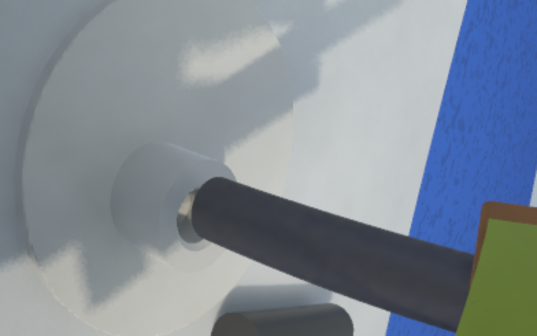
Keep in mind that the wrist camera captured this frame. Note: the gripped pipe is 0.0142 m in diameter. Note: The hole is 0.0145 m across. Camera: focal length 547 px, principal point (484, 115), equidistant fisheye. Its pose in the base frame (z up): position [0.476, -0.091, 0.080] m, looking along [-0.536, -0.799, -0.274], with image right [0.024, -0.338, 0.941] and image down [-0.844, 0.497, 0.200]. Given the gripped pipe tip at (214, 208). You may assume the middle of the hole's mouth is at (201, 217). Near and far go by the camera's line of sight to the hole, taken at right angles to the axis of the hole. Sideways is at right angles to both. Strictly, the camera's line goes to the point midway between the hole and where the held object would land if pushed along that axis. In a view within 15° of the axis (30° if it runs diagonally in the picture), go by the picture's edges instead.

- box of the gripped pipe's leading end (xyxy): [191, 176, 235, 239]
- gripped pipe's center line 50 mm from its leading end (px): (420, 280)
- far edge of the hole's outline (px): (218, 224)
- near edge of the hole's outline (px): (183, 209)
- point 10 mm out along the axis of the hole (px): (230, 230)
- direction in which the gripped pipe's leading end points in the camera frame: [-0.94, -0.18, 0.28]
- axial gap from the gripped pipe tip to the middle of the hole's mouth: 11.8 mm
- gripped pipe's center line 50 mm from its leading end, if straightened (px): (420, 284)
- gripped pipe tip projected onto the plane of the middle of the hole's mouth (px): (179, 193)
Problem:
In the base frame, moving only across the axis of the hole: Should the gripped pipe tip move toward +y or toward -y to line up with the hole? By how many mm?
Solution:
-y, 3.7 mm
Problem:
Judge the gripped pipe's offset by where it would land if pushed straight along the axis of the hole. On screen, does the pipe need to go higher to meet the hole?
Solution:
No
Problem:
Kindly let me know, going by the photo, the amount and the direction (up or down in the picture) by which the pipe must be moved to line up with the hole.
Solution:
Down, 3.1 mm
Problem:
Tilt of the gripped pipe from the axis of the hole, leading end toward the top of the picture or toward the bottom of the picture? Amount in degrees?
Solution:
down, 1°
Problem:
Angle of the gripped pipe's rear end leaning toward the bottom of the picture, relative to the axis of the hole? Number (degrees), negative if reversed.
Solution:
-1
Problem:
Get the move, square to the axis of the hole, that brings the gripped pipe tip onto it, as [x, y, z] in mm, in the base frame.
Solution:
[-10.5, -3.7, 0.0]
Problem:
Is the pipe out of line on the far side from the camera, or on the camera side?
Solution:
On the camera side, 10.7 mm.
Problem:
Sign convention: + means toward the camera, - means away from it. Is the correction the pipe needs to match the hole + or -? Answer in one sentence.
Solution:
The correction is -.
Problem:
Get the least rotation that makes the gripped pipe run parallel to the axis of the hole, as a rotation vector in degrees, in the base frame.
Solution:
[0, -1, 0]
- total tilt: 1°
